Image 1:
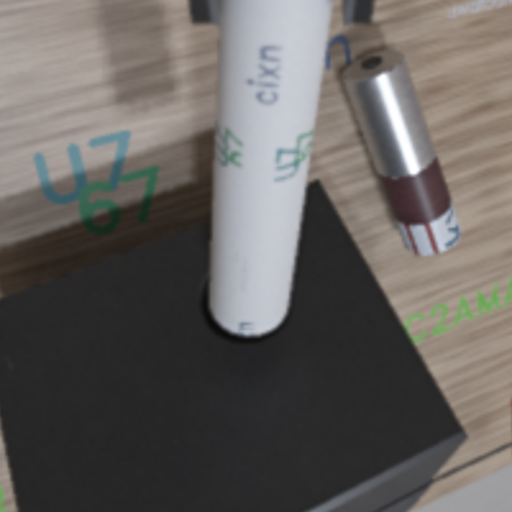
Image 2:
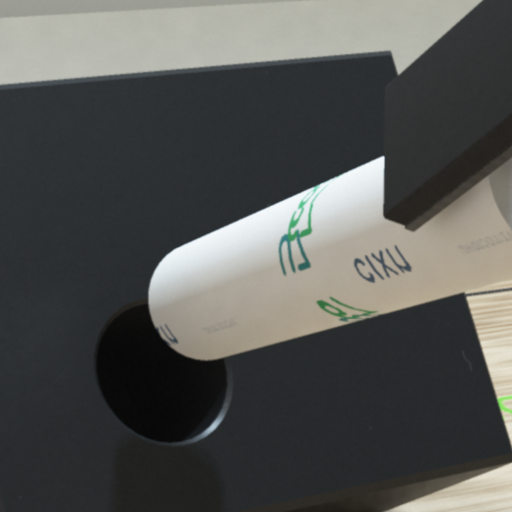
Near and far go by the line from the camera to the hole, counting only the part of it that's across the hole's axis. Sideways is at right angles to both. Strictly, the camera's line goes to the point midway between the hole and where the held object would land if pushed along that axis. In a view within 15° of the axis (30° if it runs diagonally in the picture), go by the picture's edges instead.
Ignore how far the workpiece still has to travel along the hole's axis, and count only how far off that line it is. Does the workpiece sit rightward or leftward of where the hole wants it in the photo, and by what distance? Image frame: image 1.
Rightward, 0.8 mm
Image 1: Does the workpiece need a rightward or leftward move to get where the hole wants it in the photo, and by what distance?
Leftward, 0.8 mm
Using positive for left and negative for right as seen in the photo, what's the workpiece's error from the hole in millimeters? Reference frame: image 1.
-0.8 mm
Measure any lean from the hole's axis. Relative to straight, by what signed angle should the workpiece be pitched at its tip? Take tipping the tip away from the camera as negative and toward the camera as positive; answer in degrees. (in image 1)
-11°
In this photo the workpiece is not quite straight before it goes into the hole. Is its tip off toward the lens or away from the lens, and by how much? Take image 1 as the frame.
Toward the lens, 11°
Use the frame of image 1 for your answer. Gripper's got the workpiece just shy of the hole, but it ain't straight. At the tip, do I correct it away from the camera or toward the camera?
Away
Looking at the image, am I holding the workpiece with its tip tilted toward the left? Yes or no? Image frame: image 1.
Yes
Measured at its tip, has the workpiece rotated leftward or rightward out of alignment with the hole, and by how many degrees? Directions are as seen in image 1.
Leftward, 3°
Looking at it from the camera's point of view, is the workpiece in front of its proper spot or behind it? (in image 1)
front
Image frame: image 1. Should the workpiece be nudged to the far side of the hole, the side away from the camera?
Yes
